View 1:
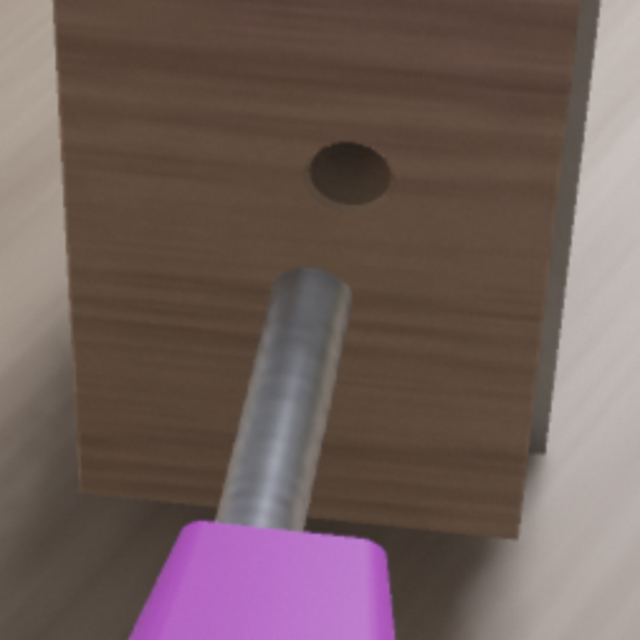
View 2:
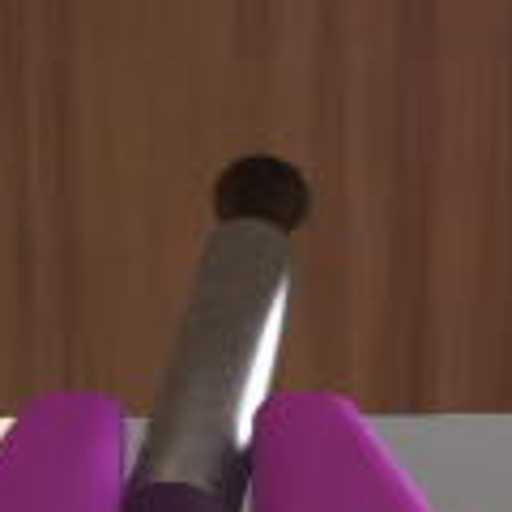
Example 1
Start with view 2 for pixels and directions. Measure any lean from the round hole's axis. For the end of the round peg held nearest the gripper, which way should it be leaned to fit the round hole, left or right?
right

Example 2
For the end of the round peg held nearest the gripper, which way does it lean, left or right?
left

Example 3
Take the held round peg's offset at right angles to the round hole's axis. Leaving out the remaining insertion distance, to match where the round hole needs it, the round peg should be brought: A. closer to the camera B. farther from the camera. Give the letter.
B

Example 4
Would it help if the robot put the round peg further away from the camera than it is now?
Yes

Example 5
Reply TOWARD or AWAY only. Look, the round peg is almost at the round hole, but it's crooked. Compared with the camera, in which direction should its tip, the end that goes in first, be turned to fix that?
TOWARD

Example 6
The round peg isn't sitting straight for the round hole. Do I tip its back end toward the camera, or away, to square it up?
Away

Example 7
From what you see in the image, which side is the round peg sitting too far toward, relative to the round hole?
The left

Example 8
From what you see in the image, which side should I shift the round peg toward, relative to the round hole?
The right
